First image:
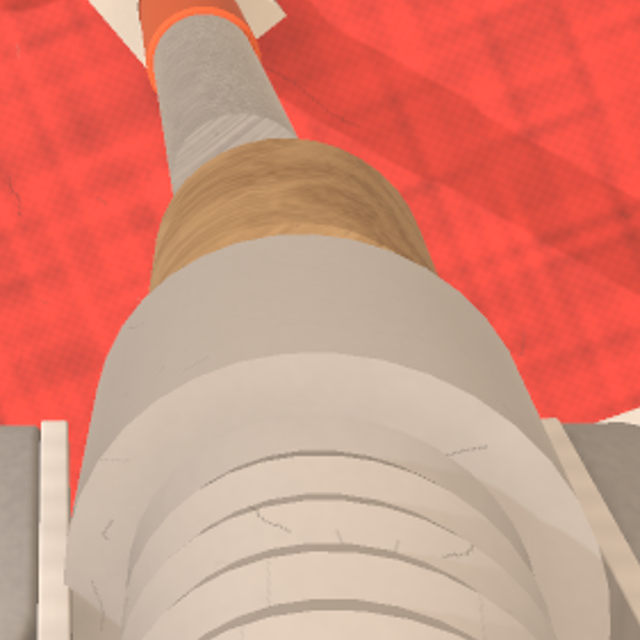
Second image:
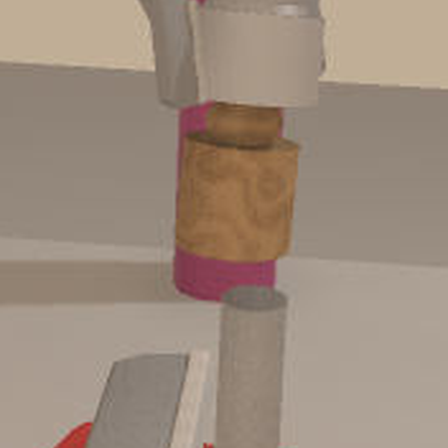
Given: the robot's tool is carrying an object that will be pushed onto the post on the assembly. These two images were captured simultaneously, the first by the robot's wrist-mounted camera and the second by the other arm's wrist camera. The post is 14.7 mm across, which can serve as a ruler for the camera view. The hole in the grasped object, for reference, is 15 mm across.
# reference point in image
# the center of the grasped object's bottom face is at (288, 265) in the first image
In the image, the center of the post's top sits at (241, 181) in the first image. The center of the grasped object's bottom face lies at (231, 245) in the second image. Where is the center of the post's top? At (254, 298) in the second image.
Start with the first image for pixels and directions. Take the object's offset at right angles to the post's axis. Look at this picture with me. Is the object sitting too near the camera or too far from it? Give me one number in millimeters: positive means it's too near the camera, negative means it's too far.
-5 mm

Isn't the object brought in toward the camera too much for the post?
No

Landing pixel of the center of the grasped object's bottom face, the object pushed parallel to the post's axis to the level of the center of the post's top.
(273, 223)

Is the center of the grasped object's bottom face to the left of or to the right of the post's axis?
right

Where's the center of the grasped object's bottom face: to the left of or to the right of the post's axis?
right

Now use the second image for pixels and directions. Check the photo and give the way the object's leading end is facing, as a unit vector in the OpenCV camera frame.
[-0.10, 0.99, 0.00]

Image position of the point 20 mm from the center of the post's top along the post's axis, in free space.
(259, 210)

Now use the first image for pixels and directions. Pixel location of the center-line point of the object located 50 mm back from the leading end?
(324, 580)

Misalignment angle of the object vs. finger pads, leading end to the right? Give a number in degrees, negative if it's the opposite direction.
7

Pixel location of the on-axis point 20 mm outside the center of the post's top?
(263, 250)

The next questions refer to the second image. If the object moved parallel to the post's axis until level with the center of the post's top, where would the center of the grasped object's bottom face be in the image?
(229, 296)

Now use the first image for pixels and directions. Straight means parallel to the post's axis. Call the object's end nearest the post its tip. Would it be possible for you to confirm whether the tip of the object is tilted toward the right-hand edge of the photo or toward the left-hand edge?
It is tilted toward the right-hand edge.

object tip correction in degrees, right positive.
-5
